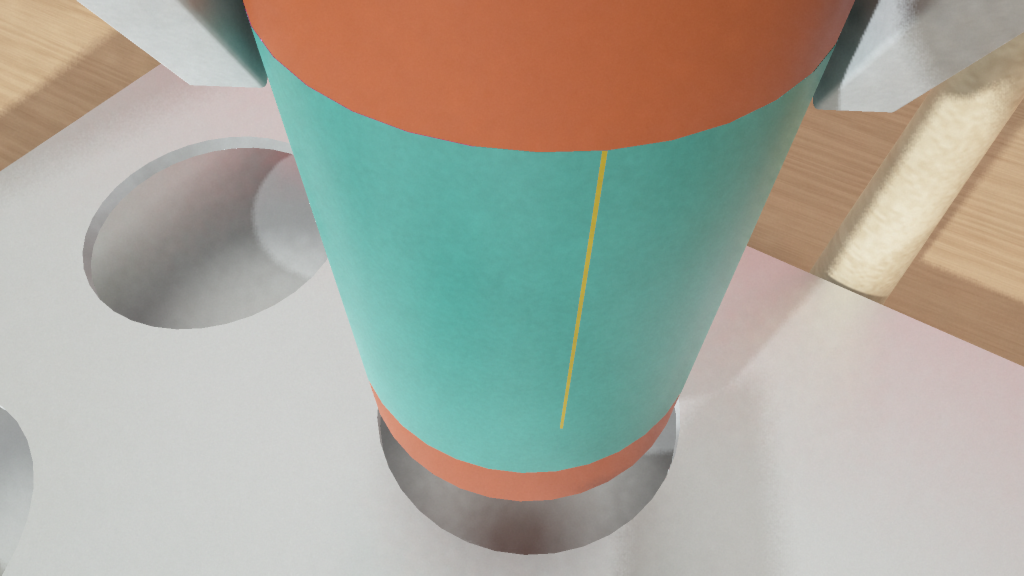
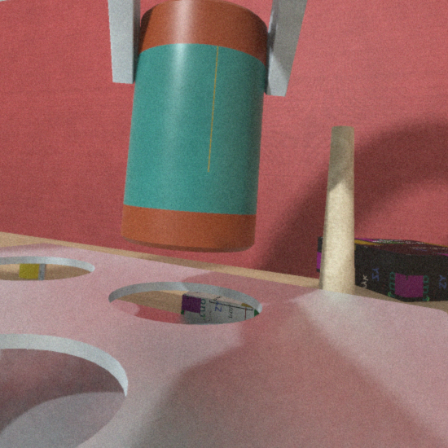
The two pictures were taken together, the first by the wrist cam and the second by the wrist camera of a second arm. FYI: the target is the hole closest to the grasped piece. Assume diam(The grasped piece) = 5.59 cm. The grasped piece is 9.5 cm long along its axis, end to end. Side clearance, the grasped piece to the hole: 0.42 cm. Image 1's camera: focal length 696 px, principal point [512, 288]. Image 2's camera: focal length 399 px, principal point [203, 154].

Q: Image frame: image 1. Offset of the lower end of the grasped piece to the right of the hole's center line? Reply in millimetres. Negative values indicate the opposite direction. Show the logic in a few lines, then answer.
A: Lower end at [524, 353], hole at [528, 399]
Gap along the axis ≈ 24.1 mm
Pushed straight in, it lands at [522, 411]
Its miss has a component of 5.6 px to the left
Scale that way ≈ 4.71 px/mm
Offset = 5.6 / 4.71 = 1.2 mm
So: -1.2
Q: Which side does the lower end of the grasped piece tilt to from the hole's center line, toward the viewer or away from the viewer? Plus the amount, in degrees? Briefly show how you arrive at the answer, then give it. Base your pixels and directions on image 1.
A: If it were straight, the grasped piece would be seen about 30° from end-on
It's seen about 30° from end-on
Its tail end leans 30 - 30 = 0°
So: 0°
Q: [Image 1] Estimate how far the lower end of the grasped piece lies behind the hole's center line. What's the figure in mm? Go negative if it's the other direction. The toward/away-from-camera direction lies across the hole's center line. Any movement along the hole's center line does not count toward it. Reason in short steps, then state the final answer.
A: Image 1: lower end at [524, 353], hole at [528, 399]
Image 2: lower end at [187, 242], hole at [185, 299]
Let g be the gap along the axis, d the offset away from image 1's camera, and s the offset to the right in image 1
s ≈ -1.2 mm
In image 1 it looks 8.1 mm out along the axis: 0.45 g + 0.89 d + 0.01 s = 8.1
In image 2 it looks 22.6 mm out along the axis: 0.97 g + 0.25 d + 0.01 s = 22.6
Solving: g = 24.1 mm, d = -3.1 mm
So: -3.1
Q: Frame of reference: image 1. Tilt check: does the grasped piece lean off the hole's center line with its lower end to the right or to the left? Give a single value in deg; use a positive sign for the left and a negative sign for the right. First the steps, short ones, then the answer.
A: Lower end at [524, 353]
50 mm back along its center line: [534, 150]
If it were straight, that would be at [532, 150]
The difference has a component of 1.5 px to the right
At about 8.01 px/mm, that's 1.5 / 8.01 = 0.2 mm
Its tail end leans asin(0.2 / 50) = 0° that way
So: 0
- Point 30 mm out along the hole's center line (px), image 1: [532, 322]
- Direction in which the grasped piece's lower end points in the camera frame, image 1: [-0.01, 0.58, 0.81]
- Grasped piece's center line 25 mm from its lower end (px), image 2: [192, 183]
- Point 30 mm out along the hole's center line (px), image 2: [191, 227]
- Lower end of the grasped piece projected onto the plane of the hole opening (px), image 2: [183, 301]
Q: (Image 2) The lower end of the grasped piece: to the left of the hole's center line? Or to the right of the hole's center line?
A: Left
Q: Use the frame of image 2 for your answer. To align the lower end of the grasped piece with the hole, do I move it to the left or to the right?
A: Right
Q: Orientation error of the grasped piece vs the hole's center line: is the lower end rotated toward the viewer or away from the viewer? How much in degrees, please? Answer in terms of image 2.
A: 0°
